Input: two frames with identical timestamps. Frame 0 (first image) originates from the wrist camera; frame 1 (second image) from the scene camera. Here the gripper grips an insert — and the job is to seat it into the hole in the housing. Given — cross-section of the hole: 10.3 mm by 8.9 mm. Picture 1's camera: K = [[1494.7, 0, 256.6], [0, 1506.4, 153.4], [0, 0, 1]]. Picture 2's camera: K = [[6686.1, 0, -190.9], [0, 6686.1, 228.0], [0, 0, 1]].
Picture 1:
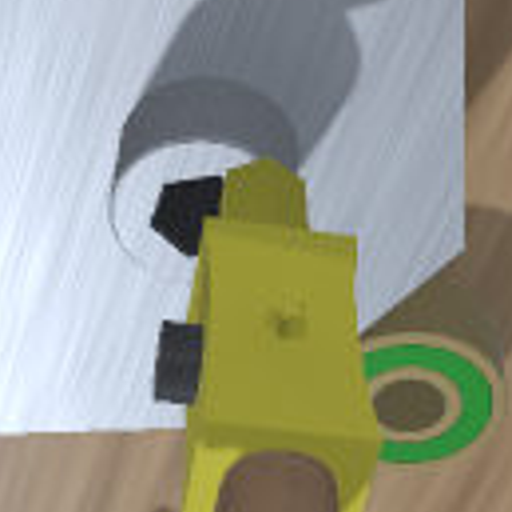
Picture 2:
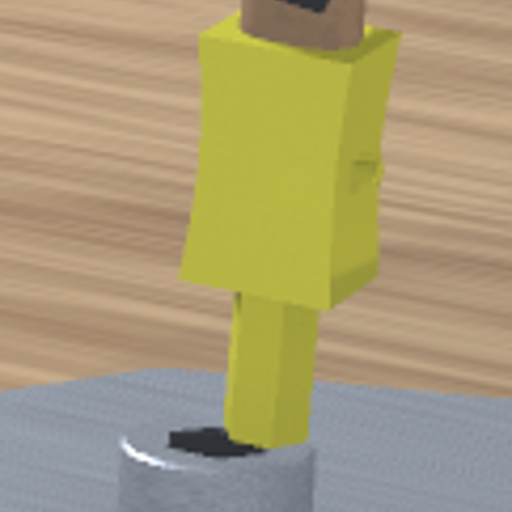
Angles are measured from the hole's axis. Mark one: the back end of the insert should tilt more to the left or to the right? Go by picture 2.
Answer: left

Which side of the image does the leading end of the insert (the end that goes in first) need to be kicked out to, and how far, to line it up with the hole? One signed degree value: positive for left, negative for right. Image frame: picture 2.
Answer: -1.7°

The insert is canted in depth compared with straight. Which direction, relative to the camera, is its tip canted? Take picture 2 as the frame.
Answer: Away from the camera

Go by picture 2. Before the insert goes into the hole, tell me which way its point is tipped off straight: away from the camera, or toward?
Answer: Away

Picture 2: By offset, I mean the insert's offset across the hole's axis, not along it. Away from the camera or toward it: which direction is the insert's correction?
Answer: Away from the camera.

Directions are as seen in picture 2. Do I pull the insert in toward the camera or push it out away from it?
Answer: Push it out away from the camera, 7.1 mm.

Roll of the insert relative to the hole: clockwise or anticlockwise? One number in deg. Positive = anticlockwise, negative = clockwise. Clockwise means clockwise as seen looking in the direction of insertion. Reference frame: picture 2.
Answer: 8.2
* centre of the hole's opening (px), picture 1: [202, 217]
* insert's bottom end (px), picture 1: [262, 191]
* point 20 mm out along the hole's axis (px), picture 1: [189, 355]
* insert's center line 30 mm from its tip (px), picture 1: [270, 408]
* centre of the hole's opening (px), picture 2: [218, 442]
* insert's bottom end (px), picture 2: [264, 434]
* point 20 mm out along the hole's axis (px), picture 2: [229, 245]
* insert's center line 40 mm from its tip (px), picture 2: [300, 38]
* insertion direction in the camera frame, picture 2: [-0.04, 0.97, 0.25]
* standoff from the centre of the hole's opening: 3.2 mm
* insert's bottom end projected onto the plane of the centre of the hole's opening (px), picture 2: [263, 466]
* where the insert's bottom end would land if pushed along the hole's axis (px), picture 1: [262, 171]
